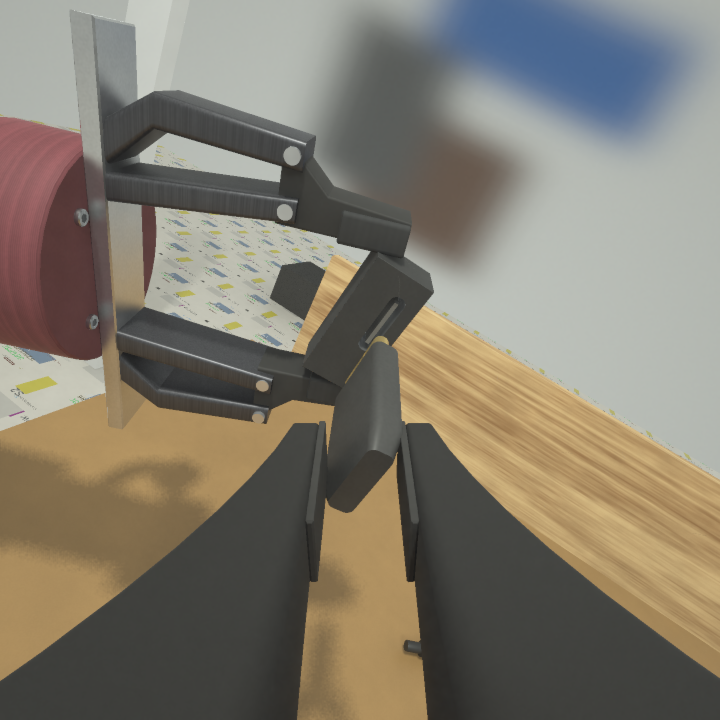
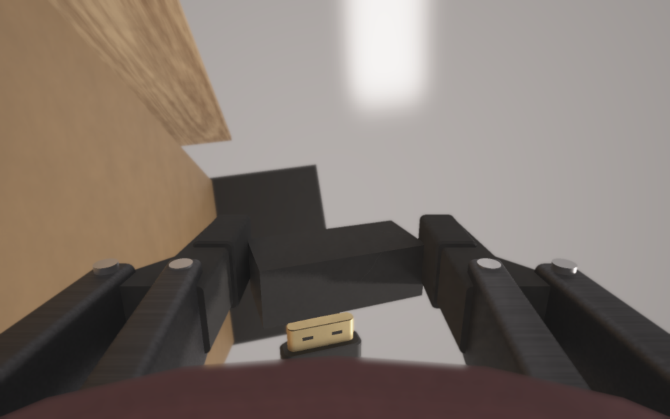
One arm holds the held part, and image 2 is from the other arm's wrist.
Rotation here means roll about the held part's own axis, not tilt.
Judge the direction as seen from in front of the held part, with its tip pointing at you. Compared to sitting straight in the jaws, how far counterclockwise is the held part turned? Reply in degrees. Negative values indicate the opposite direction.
30

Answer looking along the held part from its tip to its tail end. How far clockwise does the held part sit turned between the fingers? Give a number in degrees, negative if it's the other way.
-30

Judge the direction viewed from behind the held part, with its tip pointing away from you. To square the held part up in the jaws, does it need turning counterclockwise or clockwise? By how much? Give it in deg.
counterclockwise, 30 deg

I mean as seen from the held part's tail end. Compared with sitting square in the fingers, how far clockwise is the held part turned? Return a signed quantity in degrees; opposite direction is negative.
30

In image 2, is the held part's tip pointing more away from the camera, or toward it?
toward
